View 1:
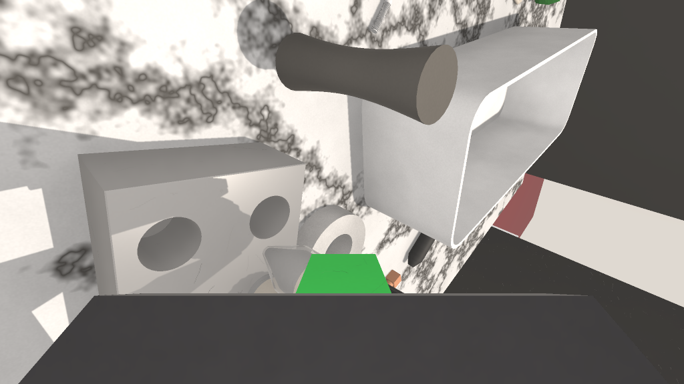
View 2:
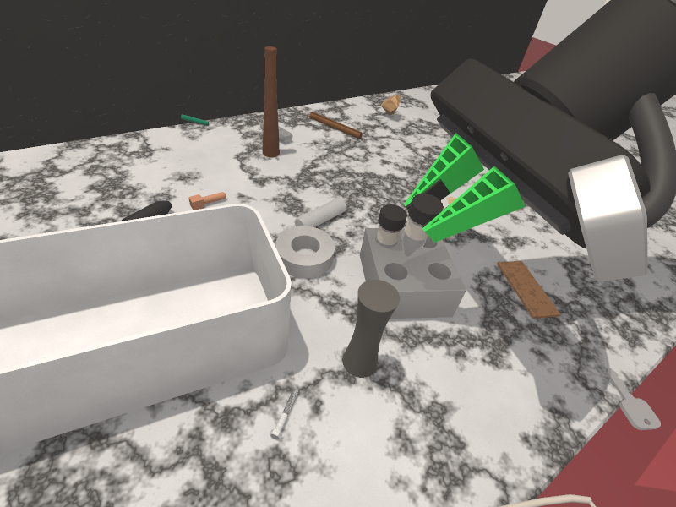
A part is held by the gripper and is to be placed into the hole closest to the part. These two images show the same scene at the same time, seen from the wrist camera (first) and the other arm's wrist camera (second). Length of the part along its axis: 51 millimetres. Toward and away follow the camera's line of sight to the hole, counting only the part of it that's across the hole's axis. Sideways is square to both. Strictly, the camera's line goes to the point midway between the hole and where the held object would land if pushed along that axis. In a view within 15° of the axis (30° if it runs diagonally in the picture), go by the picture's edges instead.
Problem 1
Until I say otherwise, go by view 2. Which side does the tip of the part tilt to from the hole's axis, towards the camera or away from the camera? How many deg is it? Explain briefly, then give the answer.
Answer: Tip at x=406, y=255
50 mm back along its center line: x=427, y=204
If it were straight, that would be at x=424, y=200
The difference has a component of 3.4 px towards the camera
At about 0.84 px/mm, that's 3.4 / 0.84 = 4.0 mm
Its rear end leans asin(4.0 / 50) = 5° that way, so its tip points away from the camera
Final answer: 5 degrees away

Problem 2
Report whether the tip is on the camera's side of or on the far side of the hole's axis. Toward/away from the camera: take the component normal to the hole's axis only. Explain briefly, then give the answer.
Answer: View 2: tip at x=406, y=255, hole at x=396, y=271
View 1: tip at x=267, y=251, hole at x=270, y=217
Let g be the gap along the axis, d the offset away from view 2's camera, and s the offset to the right in view 2
s ≈ 4.0 mm
In view 2 it looks 13.7 mm out along the axis: 0.73 g + 0.68 d - 0.01 s = 13.7
In view 1 it looks 9.9 mm across the axis (down is positive): 0.96 d + 0.27 s = 9.9
Solving: g = 10.3 mm, d = 9.2 mm
Final answer: far side

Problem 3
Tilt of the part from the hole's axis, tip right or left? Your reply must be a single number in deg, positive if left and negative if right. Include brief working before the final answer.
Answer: Tip at x=406, y=255
50 mm back along its center line: x=427, y=204
If it were straight, that would be at x=424, y=200
The difference has a component of 3.8 px right
At about 1.56 px/mm, that's 3.8 / 1.56 = 2.4 mm
Its rear end leans asin(2.4 / 50) = 3° that way, so its tip points left
Final answer: 3
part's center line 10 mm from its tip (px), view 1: x=285, y=263
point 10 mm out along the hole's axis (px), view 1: x=287, y=229
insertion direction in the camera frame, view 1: [-0.72, -0.35, 0.61]
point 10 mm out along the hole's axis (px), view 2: x=399, y=261
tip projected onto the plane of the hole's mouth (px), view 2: x=403, y=265
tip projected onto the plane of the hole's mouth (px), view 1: x=251, y=238
